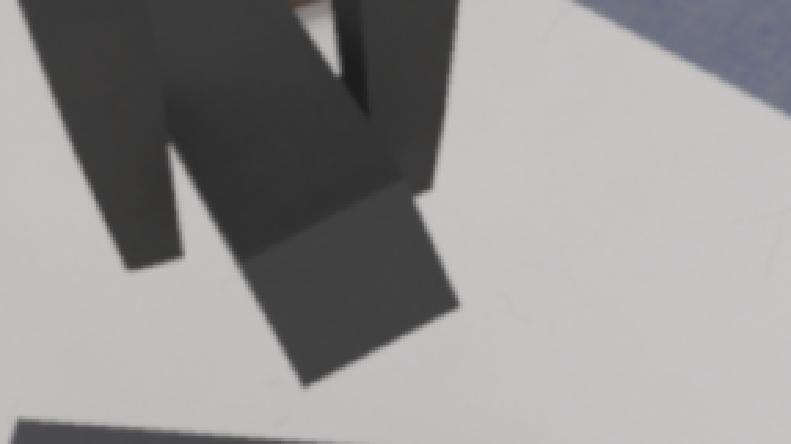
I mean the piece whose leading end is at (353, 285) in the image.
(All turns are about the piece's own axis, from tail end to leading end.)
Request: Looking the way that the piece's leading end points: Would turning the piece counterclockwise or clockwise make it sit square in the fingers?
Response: Counterclockwise
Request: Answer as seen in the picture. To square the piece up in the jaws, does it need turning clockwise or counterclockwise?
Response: Clockwise
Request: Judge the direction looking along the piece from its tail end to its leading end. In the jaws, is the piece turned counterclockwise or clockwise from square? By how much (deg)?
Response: Clockwise, 15 degrees
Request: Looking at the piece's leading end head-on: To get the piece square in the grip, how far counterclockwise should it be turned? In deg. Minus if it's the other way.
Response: -15
